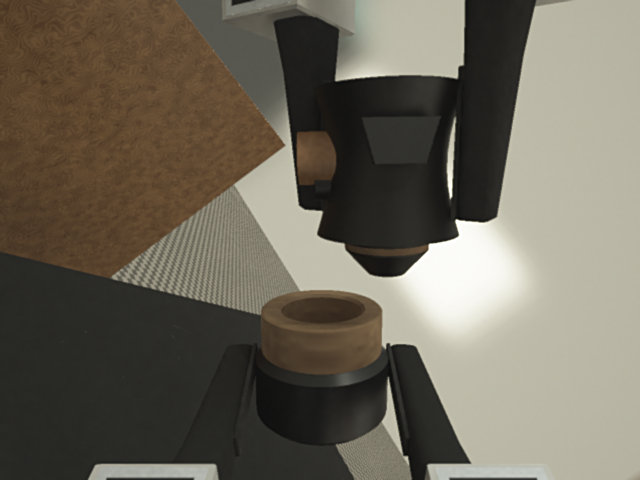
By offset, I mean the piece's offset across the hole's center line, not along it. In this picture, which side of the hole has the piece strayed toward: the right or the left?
It has strayed toward the right.

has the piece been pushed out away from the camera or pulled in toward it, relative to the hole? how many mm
pulled in toward the camera, 8 mm
